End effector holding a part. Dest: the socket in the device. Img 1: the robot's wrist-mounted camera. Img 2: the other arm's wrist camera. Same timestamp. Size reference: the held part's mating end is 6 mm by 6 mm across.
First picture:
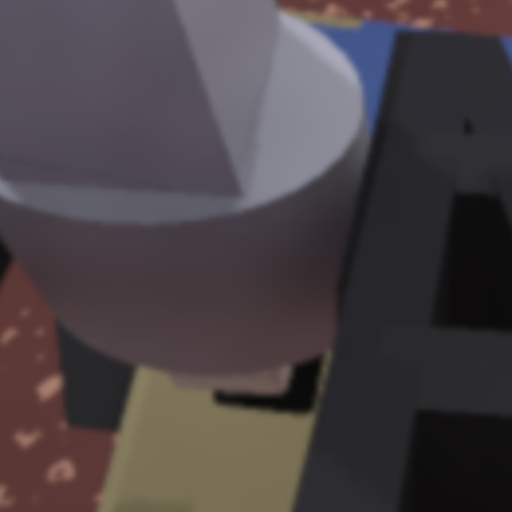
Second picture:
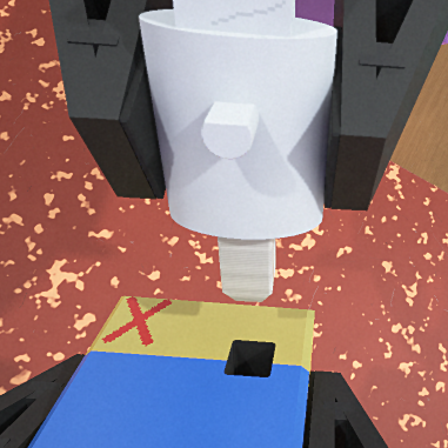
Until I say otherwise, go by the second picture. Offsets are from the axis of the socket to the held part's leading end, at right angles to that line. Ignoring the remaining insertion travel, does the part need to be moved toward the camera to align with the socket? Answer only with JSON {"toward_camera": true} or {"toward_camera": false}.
{"toward_camera": true}
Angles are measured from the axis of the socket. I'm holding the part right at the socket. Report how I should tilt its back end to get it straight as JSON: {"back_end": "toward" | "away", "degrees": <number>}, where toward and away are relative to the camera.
{"back_end": "away", "degrees": 3}
